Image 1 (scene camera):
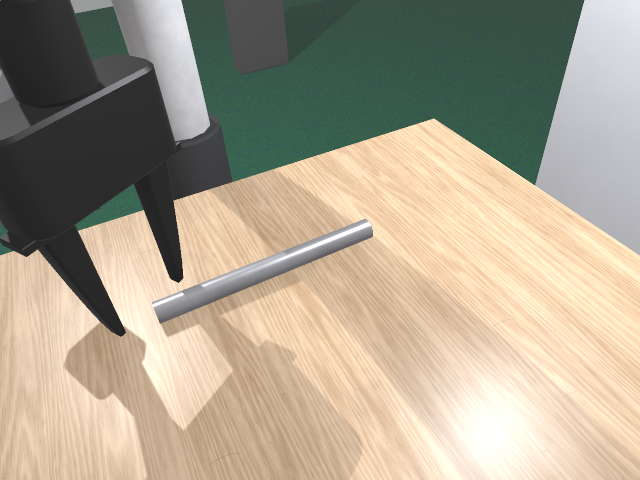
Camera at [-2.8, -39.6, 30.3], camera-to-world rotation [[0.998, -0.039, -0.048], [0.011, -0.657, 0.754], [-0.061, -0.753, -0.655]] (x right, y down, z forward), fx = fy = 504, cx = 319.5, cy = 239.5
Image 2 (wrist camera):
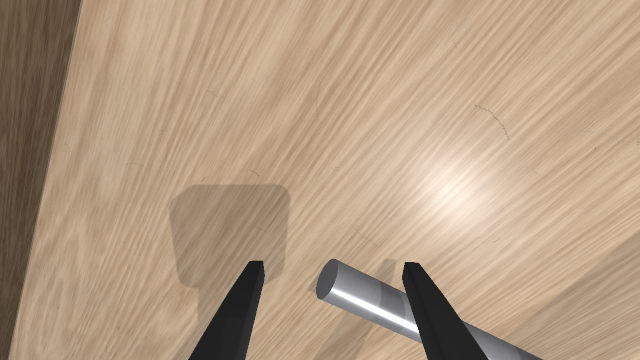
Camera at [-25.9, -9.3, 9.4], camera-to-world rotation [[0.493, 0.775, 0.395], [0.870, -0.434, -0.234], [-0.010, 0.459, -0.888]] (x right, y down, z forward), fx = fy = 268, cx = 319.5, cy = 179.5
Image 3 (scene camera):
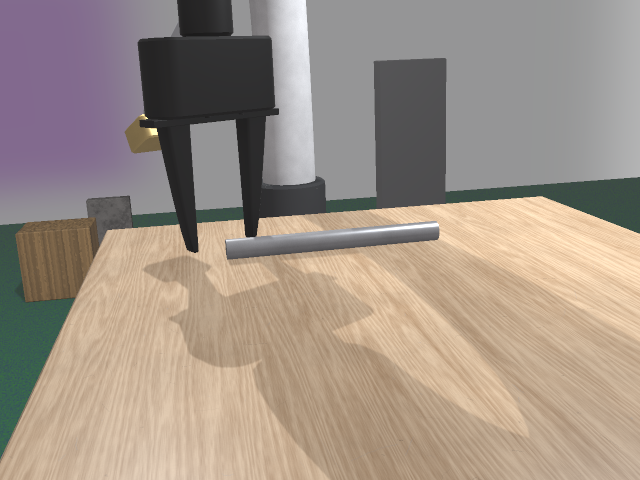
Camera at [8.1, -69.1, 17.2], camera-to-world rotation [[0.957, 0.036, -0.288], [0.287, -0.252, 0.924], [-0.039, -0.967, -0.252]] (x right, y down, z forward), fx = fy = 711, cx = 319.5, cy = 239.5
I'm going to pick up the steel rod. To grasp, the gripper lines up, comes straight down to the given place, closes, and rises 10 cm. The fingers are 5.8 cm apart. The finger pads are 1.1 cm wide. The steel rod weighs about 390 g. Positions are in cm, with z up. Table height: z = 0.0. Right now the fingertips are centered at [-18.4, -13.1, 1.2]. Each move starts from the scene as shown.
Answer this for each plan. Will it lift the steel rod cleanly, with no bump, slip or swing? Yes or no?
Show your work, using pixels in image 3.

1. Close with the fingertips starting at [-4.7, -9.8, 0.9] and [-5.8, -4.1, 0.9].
Open fingertips: [381, 243] and [382, 227]
Their height above the table: 0.9 cm
Way in: clear.
The fingers overlap it by 0.9 cm from their tips.
Width at the pads: 2.1 cm
Once gripped, the pads press on it about 20° from head-on.
Weight: about 390 g
Center of mass: [334, 239], 4.5 cm horizontally from the middle of where it's gripped
That's more twist than the pads can resist.
Answer: No

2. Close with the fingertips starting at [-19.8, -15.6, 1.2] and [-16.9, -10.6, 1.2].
Open fingertips: [195, 251] and [248, 237]
Their height above the table: 1.2 cm
Way in: clear.
The fingers overlap it by 0.5 cm from their tips.
They meet a corner or a slope.
That's too steep for friction to hold.
Answer: No

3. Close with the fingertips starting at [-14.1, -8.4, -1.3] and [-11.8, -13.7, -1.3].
Open fingertips: [286, 258] and [292, 276]
Their height above the table: -1.3 cm
Way in: a finger hits the table at [280, 245].
Answer: No

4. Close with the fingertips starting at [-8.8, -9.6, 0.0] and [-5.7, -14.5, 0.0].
Open fingertips: [337, 250] and [357, 268]
Their height above the table: 0.0 cm
Way in: a finger hits the steel rod at [340, 231].
Answer: No
